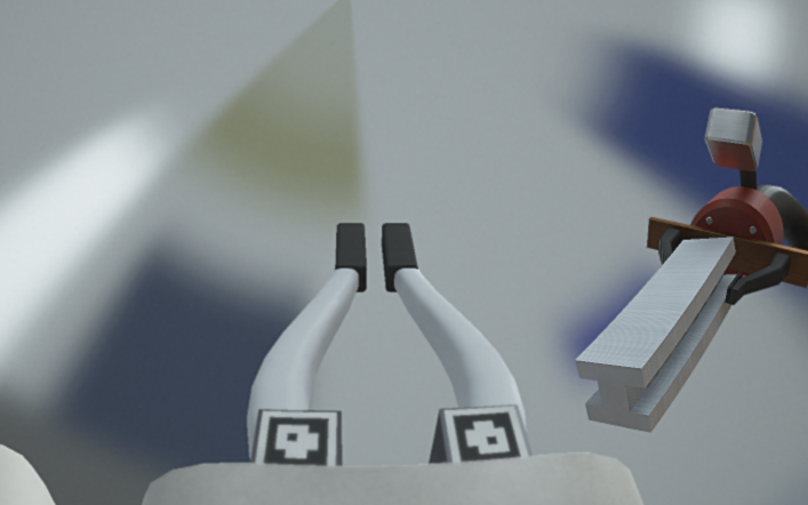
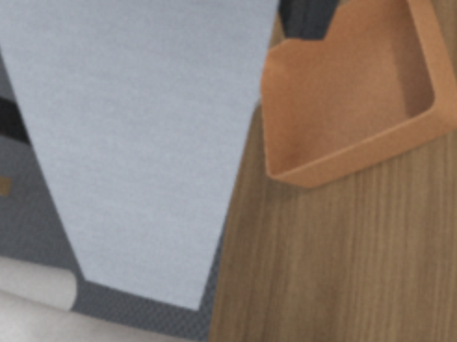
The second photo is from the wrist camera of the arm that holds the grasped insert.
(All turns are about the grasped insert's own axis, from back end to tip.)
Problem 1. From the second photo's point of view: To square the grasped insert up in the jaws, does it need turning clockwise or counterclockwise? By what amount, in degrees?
16° counterclockwise

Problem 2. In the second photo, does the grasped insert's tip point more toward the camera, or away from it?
away

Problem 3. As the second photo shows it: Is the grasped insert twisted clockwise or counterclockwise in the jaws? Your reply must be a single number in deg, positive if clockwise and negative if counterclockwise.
16
